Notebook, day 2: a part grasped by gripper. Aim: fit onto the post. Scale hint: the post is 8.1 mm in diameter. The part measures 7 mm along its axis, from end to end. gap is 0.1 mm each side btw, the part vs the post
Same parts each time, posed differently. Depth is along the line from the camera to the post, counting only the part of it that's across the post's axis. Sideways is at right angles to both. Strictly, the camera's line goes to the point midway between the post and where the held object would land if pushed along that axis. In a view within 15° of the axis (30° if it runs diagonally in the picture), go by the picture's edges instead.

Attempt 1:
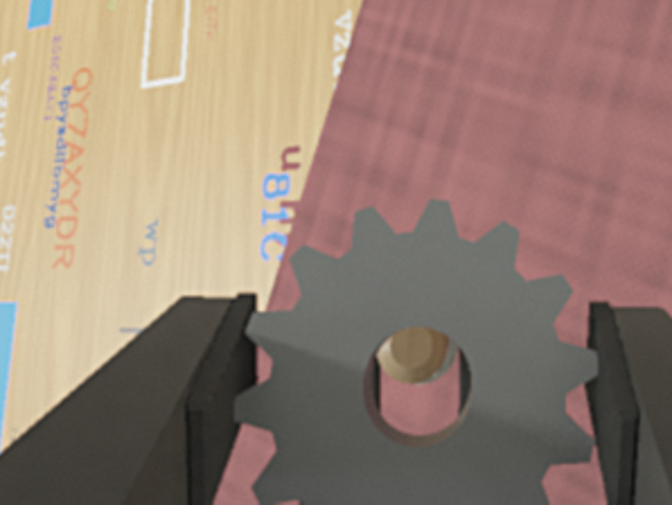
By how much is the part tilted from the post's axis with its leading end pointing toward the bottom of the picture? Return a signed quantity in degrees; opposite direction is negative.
0
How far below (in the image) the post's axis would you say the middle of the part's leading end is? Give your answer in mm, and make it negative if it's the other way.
1.5
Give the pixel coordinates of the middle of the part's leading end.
x=421, y=379
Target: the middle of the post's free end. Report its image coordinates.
x=411, y=345
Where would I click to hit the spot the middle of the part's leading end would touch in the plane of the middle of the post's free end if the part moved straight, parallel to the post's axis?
x=430, y=360

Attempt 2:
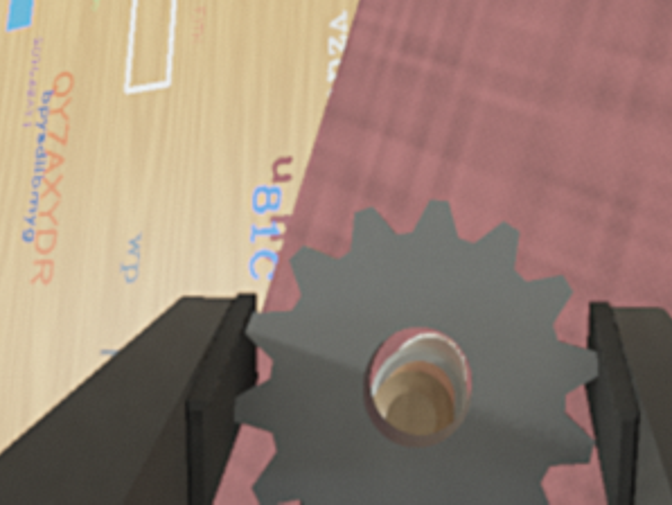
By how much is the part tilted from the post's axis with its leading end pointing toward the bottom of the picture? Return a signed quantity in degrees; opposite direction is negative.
0
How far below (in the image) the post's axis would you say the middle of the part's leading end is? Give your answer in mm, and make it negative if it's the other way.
-4.2
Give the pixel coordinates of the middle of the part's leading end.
x=421, y=379
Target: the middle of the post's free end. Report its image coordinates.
x=410, y=419
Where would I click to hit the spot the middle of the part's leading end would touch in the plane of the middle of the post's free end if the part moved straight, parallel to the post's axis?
x=425, y=370

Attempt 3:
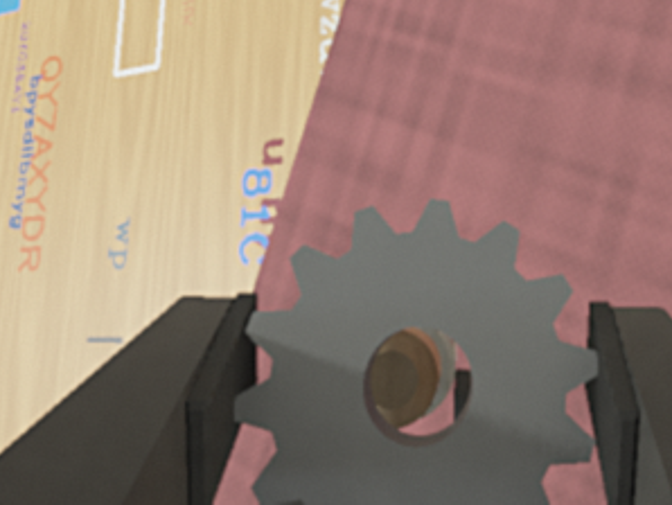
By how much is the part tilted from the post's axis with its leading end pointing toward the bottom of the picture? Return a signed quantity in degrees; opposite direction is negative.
0
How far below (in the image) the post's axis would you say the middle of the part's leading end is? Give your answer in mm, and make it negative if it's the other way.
-0.3
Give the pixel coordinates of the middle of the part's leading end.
x=421, y=379
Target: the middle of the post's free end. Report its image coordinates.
x=391, y=379
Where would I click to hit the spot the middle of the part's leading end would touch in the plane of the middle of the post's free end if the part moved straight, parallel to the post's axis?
x=422, y=375

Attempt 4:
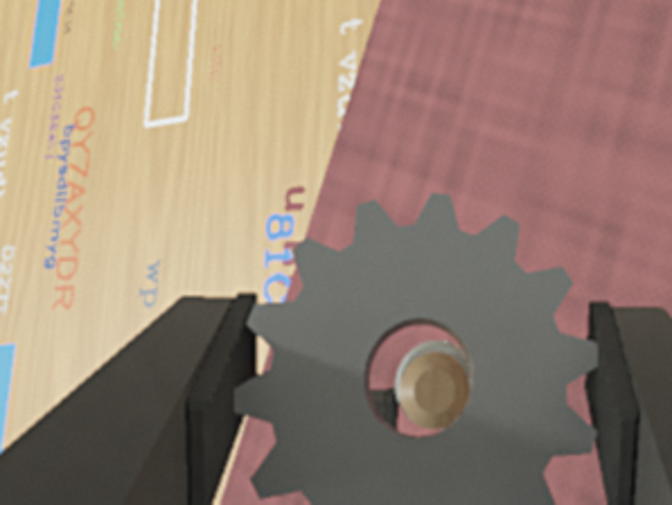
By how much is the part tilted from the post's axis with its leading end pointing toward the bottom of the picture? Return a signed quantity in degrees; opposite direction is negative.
3
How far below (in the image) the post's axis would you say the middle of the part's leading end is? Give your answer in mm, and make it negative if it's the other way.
-2.2
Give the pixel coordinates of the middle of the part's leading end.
x=420, y=379
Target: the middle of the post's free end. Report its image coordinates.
x=434, y=391
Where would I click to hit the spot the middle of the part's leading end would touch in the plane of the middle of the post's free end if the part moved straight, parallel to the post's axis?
x=428, y=369

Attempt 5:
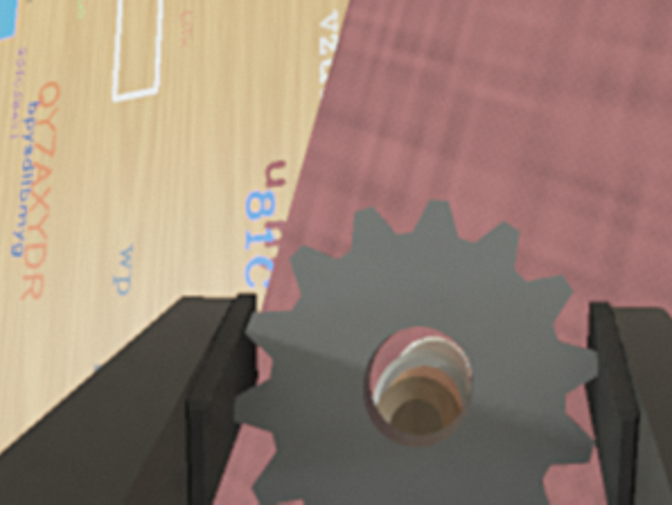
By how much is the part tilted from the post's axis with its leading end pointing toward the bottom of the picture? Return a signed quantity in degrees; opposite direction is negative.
0
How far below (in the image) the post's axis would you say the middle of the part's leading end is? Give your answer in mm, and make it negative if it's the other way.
-4.3
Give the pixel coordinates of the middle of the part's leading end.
x=421, y=379
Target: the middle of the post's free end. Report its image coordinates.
x=416, y=428
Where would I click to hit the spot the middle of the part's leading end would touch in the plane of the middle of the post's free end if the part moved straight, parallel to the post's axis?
x=423, y=374

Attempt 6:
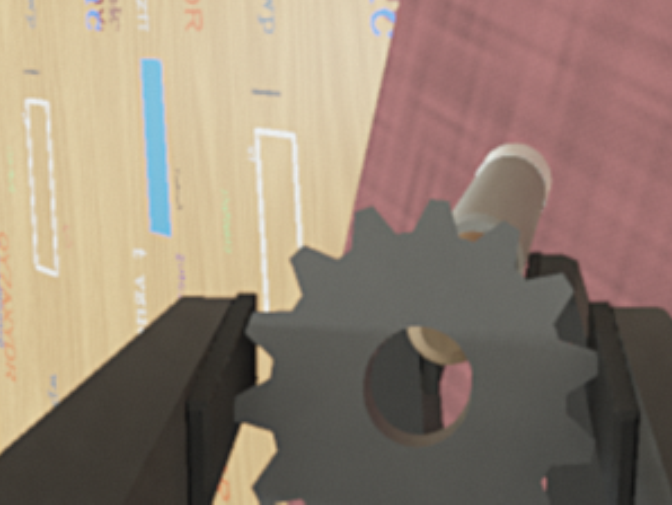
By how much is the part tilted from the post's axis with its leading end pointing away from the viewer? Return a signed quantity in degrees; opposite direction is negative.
21
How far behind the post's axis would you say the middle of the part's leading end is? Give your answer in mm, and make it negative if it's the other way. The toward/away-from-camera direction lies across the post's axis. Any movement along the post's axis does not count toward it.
0.0
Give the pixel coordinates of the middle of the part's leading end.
x=421, y=379
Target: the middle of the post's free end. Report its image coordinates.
x=444, y=328
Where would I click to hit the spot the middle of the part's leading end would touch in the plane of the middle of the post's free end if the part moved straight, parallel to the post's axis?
x=444, y=328

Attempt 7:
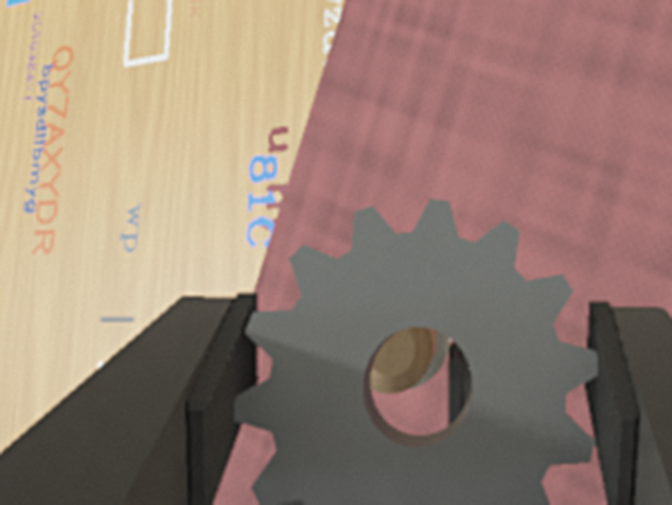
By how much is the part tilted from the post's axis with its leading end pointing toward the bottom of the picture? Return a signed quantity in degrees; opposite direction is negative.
1
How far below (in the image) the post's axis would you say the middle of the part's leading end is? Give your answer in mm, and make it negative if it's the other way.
1.5
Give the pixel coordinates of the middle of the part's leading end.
x=421, y=379
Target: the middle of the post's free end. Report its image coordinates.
x=390, y=349
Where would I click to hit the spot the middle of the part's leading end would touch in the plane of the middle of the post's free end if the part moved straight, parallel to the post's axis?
x=426, y=366

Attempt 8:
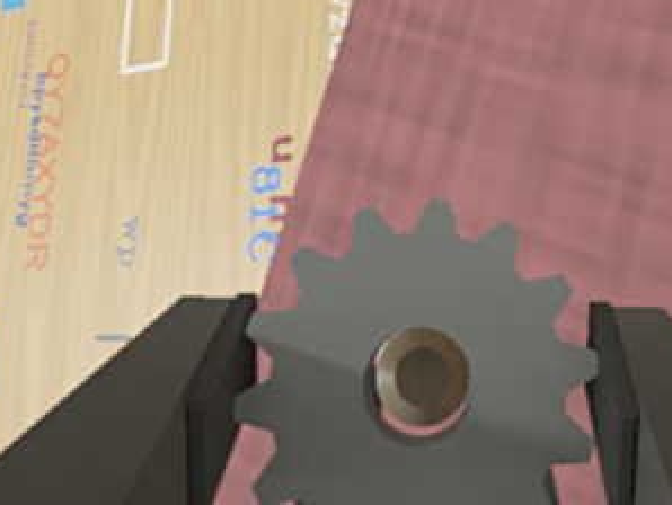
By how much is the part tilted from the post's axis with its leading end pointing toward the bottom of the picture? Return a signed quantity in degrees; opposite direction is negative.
0
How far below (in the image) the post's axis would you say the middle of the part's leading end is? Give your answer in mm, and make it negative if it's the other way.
0.0
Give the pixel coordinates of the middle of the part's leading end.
x=421, y=379
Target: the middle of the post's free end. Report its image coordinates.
x=422, y=376
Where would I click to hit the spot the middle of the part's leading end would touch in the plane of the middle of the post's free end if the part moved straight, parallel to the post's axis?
x=422, y=376
